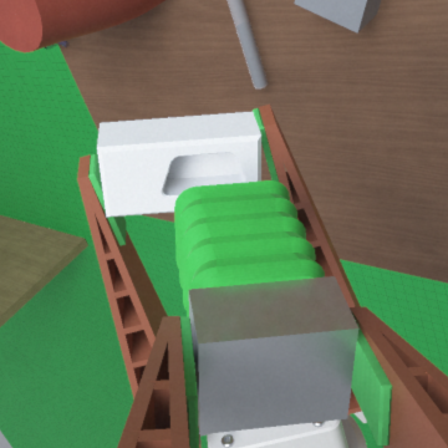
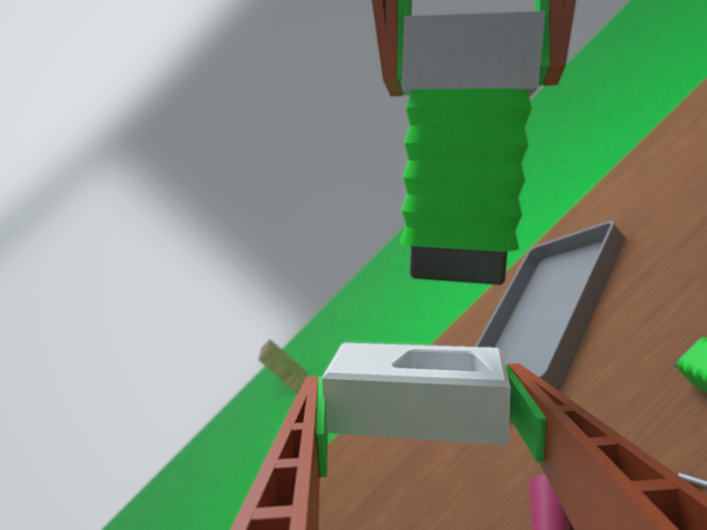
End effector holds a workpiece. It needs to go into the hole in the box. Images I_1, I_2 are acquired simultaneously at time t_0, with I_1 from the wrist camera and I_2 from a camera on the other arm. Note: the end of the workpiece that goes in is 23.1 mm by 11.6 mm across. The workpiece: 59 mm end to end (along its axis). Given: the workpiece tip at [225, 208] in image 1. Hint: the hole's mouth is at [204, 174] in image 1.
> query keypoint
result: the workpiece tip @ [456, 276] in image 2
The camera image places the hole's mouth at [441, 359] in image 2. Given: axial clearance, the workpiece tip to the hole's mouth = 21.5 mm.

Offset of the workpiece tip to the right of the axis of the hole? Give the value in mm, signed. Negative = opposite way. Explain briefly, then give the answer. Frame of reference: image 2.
Tip at [456, 276], hole at [441, 359]
Gap along the axis ≈ 21.5 mm
Pushed straight in, it lands at [456, 356]
Its miss has a component of 15.4 px right
Scale that way ≈ 3.9 px/mm
Offset = 15.4 / 3.9 = 3.9 mm
Answer: 3.9
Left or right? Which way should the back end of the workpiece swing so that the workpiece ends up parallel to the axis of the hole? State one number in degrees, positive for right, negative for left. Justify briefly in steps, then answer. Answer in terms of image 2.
Tip at [456, 276]
50 mm back along its center line: [470, 68]
If it were straight, that would be at [457, 68]
The difference has a component of 13.1 px right
At about 4.4 px/mm, that's 13.1 / 4.4 = 3.0 mm
Its back end leans asin(3.0 / 50) = 3° that way, so its tip points left
Answer: -3
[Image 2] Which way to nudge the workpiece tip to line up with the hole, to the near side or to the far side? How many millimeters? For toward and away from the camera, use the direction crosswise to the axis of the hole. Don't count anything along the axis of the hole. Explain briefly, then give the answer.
Image 2: tip at [456, 276], hole at [441, 359]
Image 1: tip at [225, 208], hole at [204, 174]
Let g be the gap along the axis, d the offset away from image 2's camera, and s the offset to the right in image 2
s ≈ 3.9 mm
In image 2 it looks 20.7 mm out along the axis: 0.92 g + 0.38 d - 0.01 s = 20.7
In image 1 it looks 9.2 mm out along the axis: 0.51 g - 0.86 d + 0.05 s = 9.2
Solving: g = 21.6 mm, d = 2.3 mm
Answer: Near side, 2.3 mm
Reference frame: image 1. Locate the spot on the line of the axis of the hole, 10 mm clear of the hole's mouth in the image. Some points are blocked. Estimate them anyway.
[207, 193]
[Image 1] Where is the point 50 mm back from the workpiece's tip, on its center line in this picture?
[266, 348]
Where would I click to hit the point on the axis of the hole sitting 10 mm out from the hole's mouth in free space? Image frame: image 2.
[441, 322]
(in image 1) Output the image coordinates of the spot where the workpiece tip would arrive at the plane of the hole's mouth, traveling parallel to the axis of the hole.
[218, 166]
